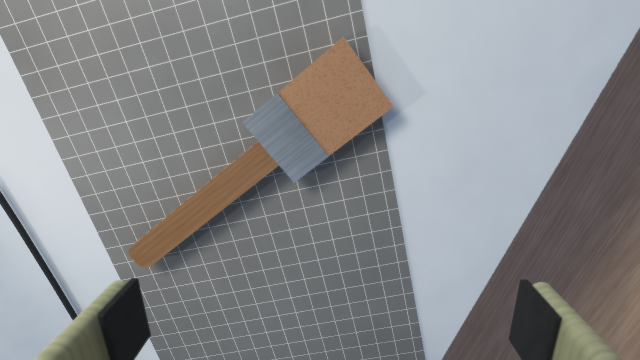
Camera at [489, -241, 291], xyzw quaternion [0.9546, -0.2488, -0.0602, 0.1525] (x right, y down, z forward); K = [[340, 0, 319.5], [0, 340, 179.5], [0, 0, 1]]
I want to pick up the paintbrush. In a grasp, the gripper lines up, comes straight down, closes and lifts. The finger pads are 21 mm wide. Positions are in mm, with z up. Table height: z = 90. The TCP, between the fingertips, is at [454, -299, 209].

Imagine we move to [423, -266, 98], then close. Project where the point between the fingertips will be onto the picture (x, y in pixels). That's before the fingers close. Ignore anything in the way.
[255, 160]

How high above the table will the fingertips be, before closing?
8 mm

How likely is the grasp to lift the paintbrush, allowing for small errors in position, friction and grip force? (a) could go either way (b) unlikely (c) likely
c

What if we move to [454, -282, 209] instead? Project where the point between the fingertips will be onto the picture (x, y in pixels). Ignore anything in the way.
[294, 262]

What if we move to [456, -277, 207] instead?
[289, 241]
